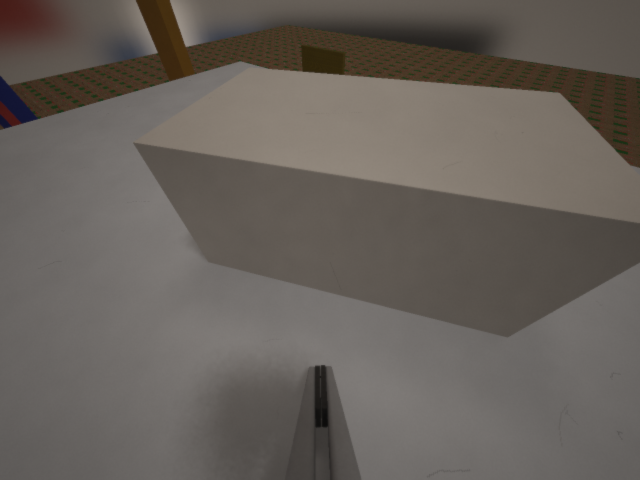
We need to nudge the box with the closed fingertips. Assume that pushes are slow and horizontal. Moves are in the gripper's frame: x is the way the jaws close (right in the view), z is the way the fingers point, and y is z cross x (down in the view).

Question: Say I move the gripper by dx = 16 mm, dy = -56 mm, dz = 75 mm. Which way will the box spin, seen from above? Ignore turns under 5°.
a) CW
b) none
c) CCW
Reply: a

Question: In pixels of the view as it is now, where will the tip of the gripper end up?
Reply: [340, 221]

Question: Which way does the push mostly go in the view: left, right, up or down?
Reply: up

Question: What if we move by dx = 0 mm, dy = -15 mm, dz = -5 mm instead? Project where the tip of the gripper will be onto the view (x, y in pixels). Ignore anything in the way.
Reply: [319, 353]

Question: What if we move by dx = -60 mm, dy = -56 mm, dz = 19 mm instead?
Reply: [186, 243]

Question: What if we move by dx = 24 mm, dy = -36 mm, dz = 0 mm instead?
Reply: [376, 297]
